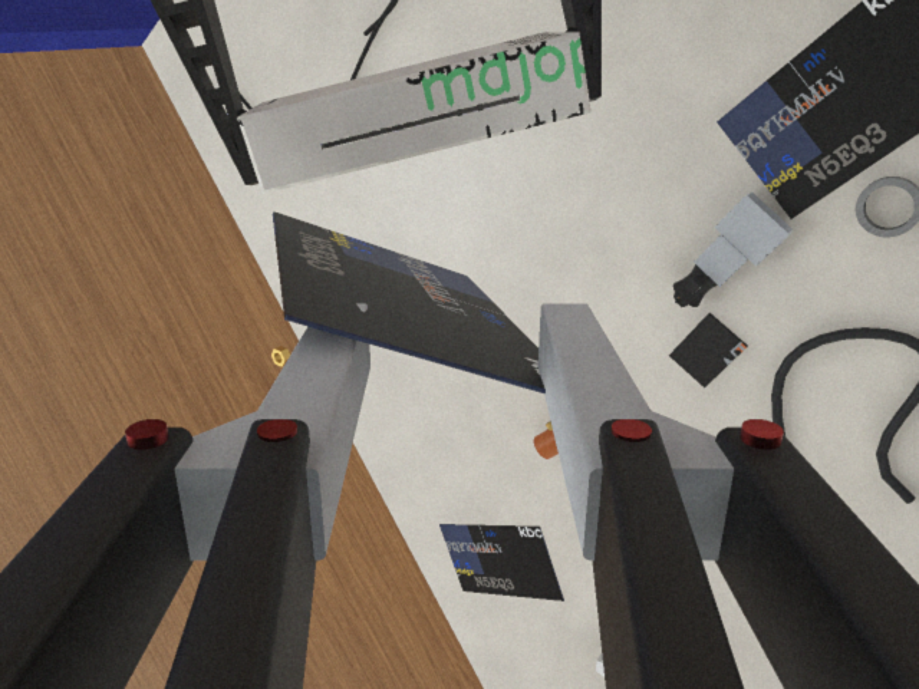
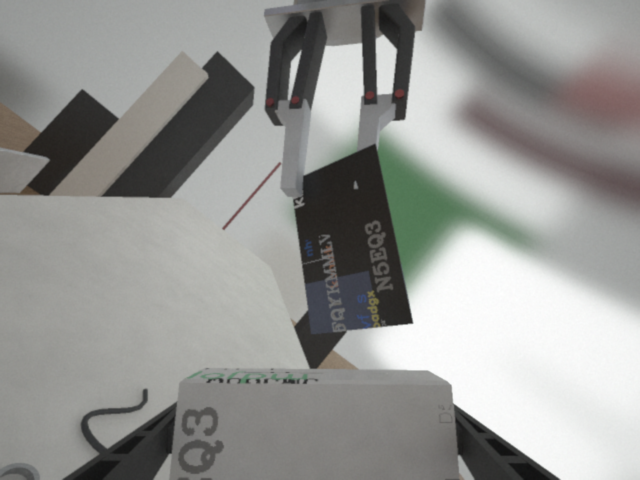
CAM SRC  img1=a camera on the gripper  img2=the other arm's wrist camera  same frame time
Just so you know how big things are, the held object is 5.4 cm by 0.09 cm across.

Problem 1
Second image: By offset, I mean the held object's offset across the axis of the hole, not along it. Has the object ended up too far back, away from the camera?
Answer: Yes

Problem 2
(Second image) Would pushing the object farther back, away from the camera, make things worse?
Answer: Yes

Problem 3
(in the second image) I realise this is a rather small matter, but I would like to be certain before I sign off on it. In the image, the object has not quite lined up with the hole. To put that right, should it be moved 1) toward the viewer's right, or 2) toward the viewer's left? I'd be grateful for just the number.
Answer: 2

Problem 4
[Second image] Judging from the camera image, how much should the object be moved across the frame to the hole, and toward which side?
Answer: 17.9 mm toward the left

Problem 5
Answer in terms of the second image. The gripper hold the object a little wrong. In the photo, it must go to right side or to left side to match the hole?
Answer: Left side

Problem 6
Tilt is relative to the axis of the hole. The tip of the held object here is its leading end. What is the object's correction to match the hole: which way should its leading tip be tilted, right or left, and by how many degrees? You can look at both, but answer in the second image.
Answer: Left, 9.0 degrees

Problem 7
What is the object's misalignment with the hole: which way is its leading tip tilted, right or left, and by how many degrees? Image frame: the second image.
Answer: Right, 9.0 degrees

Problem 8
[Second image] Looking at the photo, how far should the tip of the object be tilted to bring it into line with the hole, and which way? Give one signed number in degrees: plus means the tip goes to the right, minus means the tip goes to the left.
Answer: -9.0°
